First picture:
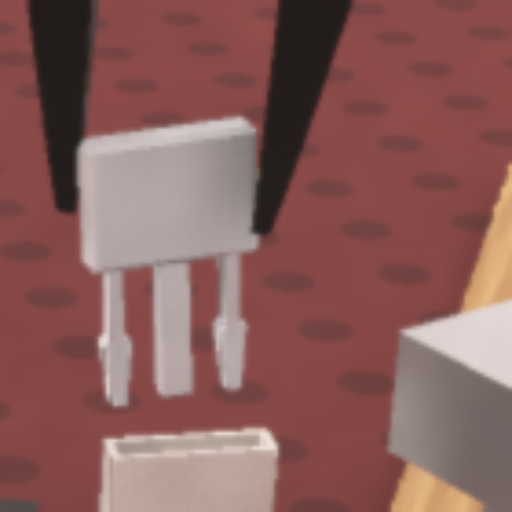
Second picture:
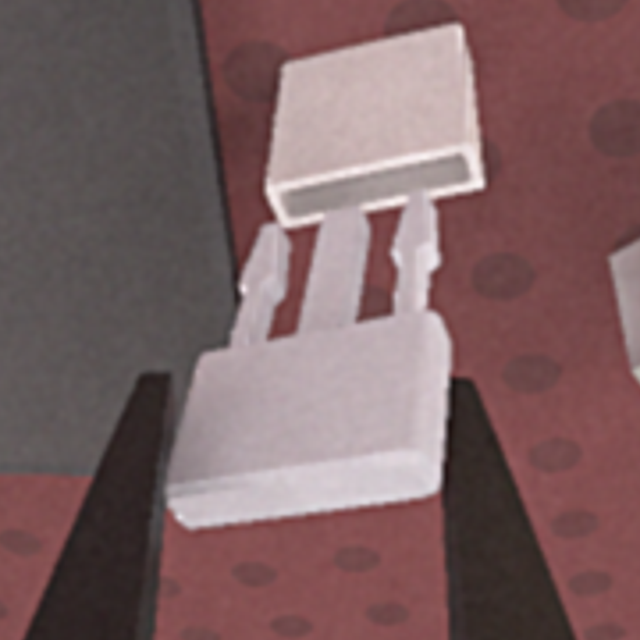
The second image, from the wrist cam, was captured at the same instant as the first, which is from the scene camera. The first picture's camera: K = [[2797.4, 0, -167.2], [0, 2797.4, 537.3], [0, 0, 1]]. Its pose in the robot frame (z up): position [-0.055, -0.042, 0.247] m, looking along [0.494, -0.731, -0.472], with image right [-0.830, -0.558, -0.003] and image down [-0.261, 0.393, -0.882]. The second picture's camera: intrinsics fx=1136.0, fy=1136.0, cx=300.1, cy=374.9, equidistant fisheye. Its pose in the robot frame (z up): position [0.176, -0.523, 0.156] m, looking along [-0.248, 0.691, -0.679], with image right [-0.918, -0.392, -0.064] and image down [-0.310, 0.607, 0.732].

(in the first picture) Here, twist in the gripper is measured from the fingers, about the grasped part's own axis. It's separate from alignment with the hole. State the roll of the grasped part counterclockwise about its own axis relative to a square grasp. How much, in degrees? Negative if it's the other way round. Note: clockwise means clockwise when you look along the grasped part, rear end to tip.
22.5
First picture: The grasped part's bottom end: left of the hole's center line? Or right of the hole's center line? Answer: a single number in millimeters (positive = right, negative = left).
-3.3
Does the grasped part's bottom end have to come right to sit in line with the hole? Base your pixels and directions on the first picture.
yes
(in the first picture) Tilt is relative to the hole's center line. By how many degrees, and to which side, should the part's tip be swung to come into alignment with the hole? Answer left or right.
4.6 degrees, left
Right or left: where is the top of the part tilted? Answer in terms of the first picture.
left
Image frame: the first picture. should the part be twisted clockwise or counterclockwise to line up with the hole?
clockwise
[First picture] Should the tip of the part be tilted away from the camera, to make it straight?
Yes
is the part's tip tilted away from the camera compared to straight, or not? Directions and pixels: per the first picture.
no
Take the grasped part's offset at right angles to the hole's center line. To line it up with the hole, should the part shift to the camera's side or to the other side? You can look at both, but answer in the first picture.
the camera's side
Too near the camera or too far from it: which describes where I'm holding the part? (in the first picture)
Too far from it.
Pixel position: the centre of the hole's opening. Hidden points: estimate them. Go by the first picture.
(190, 443)
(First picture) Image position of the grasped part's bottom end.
(174, 393)
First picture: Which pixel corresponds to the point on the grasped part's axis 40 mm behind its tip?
(168, 170)
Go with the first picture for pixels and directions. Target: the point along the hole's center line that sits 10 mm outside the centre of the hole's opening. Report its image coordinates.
(193, 391)
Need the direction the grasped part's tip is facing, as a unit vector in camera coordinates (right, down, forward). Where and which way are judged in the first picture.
[0.08, 0.90, 0.43]
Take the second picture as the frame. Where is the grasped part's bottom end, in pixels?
(347, 219)
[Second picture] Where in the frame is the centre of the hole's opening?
(374, 186)
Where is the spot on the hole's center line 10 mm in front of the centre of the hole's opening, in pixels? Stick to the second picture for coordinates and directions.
(373, 233)
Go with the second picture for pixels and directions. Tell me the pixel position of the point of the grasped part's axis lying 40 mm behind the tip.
(303, 449)
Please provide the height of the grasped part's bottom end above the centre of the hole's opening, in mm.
8.8 mm
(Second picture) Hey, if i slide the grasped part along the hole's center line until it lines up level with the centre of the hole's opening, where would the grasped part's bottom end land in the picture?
(349, 178)
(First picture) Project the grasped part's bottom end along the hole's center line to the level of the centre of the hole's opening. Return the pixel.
(171, 439)
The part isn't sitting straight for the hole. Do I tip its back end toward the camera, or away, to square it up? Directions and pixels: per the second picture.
Away
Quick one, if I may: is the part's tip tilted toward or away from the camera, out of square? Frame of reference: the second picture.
Away
